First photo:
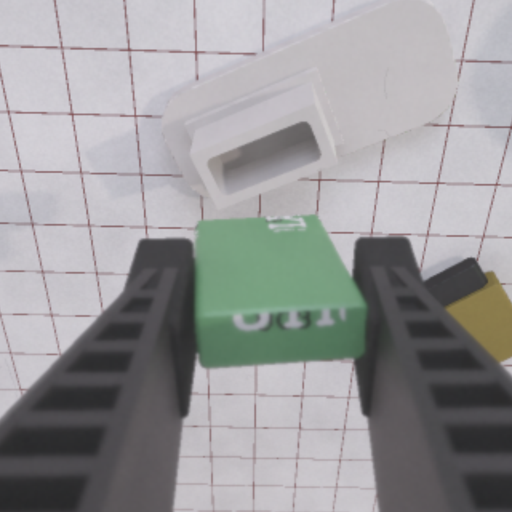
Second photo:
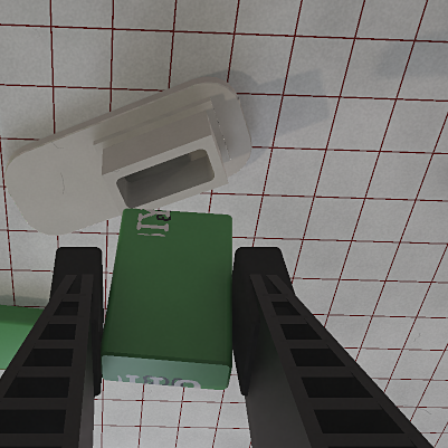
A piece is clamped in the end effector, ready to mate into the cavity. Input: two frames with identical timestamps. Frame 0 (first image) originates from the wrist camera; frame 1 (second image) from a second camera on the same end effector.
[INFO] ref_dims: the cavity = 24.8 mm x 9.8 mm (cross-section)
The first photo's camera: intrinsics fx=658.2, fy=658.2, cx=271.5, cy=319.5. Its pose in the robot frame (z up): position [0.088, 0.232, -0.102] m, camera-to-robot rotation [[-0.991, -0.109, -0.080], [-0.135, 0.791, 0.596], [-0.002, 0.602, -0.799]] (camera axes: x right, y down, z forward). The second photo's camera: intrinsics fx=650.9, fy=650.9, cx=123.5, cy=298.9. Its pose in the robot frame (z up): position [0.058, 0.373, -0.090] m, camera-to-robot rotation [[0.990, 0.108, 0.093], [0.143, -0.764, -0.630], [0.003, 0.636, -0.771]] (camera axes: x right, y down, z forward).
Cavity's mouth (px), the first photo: (263, 159)
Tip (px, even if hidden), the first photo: (258, 239)
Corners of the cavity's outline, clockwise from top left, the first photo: (204, 160), (307, 118), (323, 158), (223, 197)
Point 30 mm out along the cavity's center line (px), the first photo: (262, 224)
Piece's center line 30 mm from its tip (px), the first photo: (275, 306)
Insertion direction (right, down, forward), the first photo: [0.00, -0.60, 0.80]
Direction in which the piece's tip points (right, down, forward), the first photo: [-0.11, -0.45, 0.88]
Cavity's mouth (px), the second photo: (165, 179)
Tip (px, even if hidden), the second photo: (176, 225)
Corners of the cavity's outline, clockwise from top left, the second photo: (114, 180), (205, 146), (216, 178), (128, 209)
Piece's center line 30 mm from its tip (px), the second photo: (167, 330)
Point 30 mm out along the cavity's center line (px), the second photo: (172, 245)
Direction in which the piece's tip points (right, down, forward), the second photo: [0.11, -0.75, 0.65]
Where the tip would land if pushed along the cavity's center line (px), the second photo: (169, 165)
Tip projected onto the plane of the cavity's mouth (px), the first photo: (260, 176)

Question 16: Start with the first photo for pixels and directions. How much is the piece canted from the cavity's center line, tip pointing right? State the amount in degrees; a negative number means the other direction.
-6

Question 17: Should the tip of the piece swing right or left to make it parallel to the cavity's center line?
Right

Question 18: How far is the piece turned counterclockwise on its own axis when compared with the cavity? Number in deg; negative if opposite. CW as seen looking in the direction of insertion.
-22

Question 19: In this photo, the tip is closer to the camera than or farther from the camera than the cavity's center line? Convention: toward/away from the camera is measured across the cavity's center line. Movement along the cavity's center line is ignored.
Farther

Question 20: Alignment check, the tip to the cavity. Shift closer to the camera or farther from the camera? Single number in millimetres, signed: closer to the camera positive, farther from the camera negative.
4.2

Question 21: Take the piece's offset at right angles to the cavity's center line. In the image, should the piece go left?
No

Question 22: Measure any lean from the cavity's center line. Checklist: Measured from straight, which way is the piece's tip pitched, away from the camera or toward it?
The tip is pitched 10° away from the camera.

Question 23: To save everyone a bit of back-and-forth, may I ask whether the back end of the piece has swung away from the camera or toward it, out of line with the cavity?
Toward
